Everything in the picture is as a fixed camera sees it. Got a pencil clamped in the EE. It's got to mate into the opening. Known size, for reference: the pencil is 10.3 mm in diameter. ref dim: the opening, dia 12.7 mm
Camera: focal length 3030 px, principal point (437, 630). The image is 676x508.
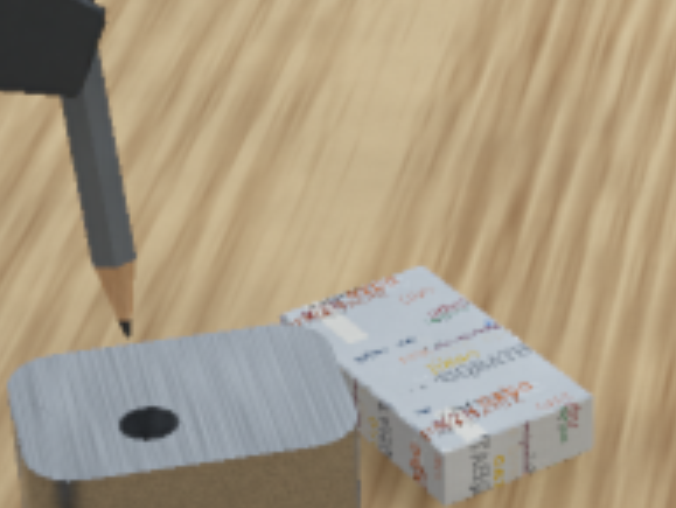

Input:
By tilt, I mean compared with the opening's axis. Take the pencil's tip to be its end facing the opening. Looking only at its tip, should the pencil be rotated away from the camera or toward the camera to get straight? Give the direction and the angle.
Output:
Away from the camera, 5°
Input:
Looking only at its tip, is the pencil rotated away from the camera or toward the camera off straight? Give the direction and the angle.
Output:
Toward the camera, 5°
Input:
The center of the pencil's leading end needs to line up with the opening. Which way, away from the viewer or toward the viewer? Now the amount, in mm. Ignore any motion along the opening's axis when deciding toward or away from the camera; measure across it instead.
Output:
1.3 mm toward
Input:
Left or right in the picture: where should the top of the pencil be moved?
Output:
Right
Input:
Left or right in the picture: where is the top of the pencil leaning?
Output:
Left
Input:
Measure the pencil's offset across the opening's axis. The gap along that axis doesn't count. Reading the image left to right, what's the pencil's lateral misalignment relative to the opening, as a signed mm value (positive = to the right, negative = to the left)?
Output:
-2.6 mm
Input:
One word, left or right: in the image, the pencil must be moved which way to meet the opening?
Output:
right
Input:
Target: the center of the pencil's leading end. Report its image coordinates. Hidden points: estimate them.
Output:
(128, 337)
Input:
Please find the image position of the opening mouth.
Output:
(148, 423)
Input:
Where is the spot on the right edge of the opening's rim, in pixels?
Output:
(179, 420)
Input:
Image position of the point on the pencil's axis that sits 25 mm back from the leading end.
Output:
(107, 225)
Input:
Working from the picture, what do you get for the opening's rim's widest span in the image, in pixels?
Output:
61
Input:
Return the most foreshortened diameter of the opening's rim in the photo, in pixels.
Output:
33
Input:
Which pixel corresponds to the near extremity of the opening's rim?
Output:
(150, 440)
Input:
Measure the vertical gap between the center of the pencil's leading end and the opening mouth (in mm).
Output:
20.4
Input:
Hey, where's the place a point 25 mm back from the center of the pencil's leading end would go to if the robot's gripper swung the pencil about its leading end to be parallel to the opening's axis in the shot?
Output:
(117, 229)
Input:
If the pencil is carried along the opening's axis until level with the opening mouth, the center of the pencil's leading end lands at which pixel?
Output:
(135, 421)
